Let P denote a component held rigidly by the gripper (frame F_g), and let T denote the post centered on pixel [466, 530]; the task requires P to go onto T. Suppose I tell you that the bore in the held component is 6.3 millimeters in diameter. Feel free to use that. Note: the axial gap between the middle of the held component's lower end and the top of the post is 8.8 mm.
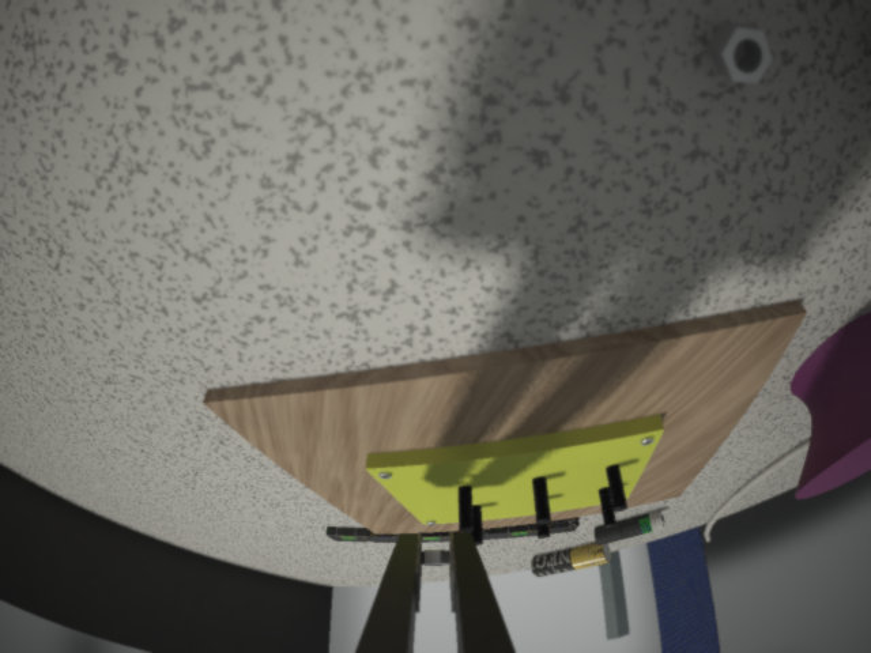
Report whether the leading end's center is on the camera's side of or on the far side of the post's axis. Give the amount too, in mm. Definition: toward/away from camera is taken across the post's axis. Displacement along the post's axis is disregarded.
Can't tell exactly from this view: probably between 7 mm to the camera's side and 3 mm to the far side. A closer look or another angle would help.
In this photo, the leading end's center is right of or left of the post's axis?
left
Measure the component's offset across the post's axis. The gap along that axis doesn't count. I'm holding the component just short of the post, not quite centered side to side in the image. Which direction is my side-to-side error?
Leftward.
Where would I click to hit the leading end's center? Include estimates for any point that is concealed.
[435, 551]
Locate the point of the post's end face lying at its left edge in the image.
[458, 530]
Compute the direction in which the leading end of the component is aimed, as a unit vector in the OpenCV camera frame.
[0.00, -0.78, 0.63]
